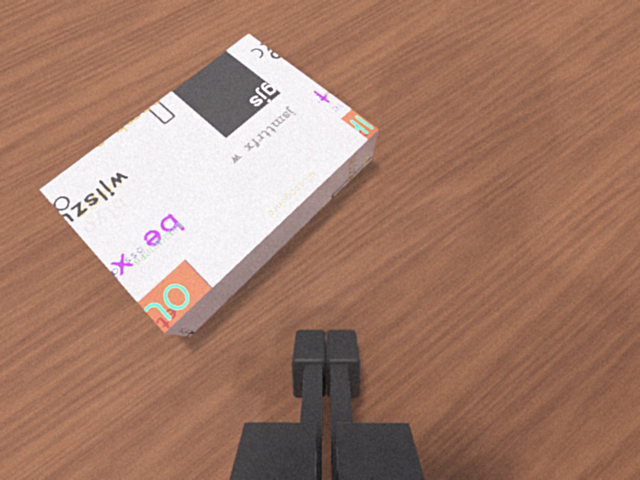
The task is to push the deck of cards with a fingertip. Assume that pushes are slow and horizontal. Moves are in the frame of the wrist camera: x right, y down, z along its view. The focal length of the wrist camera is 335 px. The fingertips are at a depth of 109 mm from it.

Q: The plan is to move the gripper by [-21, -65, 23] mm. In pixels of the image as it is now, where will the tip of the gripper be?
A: [272, 163]

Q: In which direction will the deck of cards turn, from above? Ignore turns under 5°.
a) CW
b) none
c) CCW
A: c

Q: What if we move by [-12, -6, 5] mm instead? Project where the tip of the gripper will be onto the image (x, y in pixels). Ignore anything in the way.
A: [289, 323]

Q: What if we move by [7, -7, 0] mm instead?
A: [348, 324]
